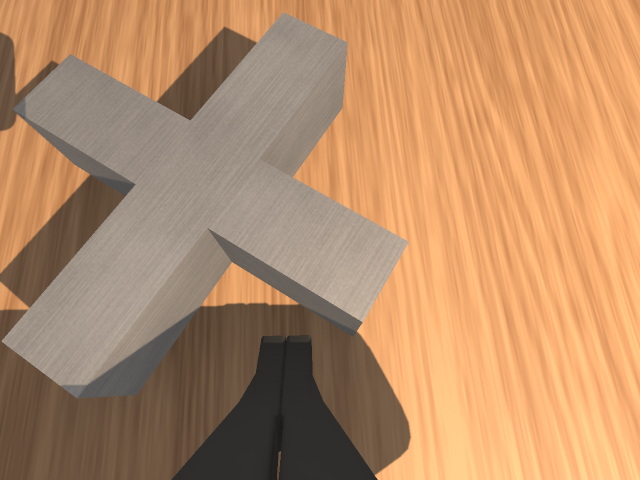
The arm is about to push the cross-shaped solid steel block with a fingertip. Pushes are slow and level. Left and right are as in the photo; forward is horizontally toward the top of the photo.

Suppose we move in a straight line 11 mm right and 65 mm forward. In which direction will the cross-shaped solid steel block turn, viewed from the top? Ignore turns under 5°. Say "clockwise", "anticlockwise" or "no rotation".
anticlockwise
